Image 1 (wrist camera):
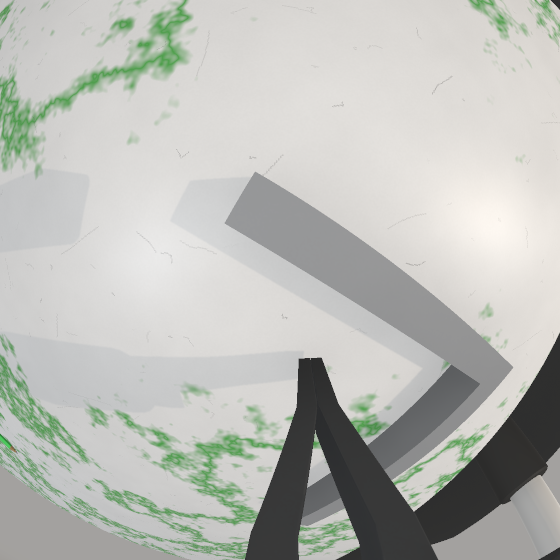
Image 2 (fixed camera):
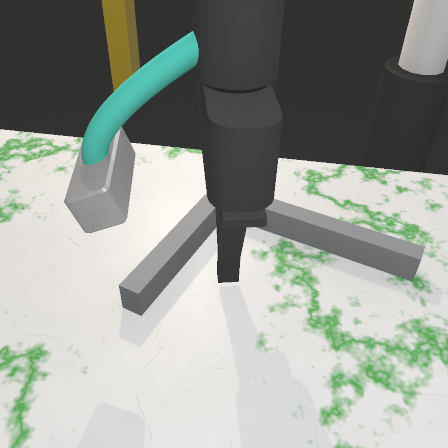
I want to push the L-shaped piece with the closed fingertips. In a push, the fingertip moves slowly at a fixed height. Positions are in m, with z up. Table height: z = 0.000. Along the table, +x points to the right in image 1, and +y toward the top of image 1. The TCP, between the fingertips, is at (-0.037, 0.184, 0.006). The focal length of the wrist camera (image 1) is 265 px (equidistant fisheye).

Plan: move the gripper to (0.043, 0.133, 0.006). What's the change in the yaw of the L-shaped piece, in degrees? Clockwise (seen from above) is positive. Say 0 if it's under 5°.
0

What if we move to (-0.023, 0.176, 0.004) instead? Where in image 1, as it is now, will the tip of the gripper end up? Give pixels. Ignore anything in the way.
(340, 382)
